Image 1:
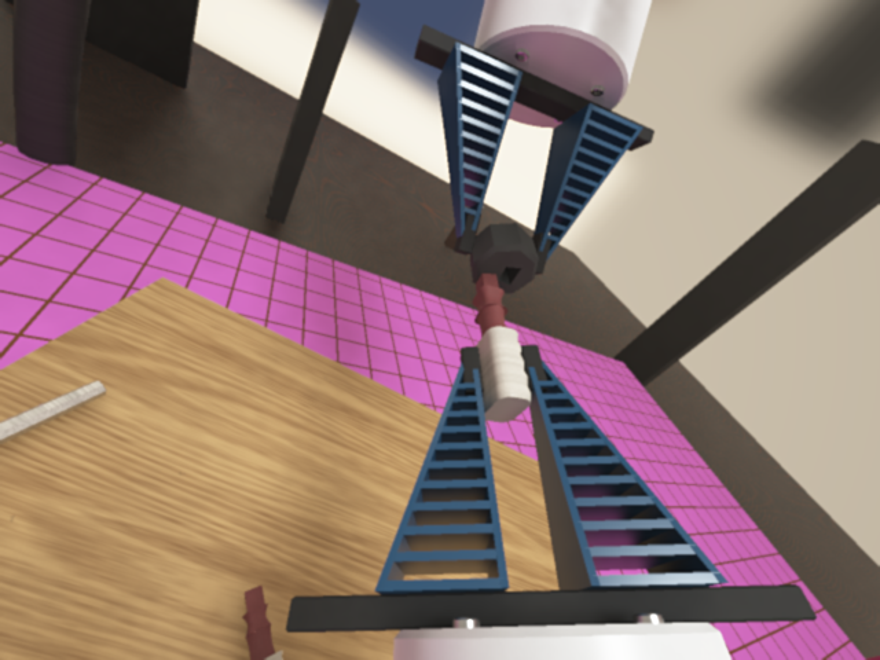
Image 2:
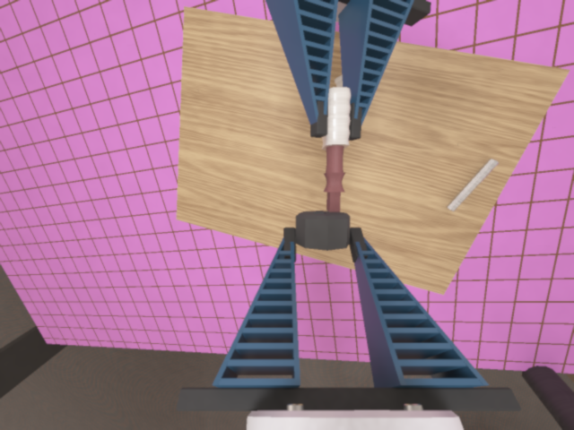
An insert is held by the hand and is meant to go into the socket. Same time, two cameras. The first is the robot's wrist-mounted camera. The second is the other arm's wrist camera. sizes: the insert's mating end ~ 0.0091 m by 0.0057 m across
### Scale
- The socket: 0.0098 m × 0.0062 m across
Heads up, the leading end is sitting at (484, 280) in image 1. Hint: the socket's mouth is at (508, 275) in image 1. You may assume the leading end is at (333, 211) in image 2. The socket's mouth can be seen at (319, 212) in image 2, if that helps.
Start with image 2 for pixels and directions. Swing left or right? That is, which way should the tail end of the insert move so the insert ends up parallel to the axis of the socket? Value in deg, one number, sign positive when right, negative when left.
0
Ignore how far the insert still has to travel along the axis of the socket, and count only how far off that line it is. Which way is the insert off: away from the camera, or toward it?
away
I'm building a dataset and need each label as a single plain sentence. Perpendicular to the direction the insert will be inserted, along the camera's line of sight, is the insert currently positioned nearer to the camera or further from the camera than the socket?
It is positioned further from the camera.
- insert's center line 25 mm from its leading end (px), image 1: (492, 325)
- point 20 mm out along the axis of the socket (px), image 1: (516, 310)
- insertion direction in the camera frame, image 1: [-0.02, -0.77, 0.64]
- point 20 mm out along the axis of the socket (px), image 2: (320, 173)
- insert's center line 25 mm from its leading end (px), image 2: (334, 163)
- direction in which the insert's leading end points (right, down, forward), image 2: [0.00, 0.99, 0.12]
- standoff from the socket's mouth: 0 mm
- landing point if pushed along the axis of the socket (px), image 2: (333, 211)
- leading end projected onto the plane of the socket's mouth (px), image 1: (484, 279)
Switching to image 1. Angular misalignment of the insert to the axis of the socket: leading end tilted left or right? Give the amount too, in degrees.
0°
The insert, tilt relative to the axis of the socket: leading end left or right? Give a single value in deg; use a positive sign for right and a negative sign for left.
0
